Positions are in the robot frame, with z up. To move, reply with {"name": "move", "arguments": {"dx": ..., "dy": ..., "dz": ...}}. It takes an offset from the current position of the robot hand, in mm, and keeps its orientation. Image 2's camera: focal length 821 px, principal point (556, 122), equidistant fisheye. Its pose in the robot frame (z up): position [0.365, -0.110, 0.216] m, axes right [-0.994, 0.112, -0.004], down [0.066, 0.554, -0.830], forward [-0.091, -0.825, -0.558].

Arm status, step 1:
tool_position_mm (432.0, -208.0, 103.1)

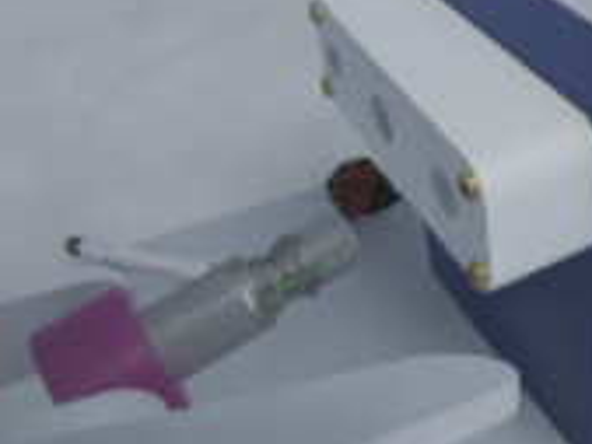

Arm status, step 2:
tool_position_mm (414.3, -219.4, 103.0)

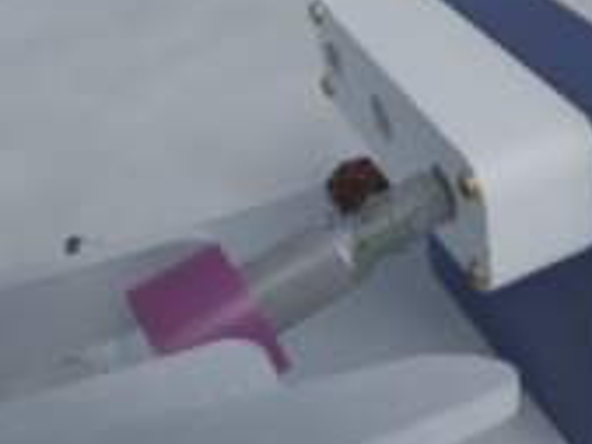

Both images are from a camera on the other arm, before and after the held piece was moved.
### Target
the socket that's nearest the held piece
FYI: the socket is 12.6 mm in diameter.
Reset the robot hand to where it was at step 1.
{"name": "move", "arguments": {"dx": 17.7, "dy": 11.4, "dz": 0.1}}
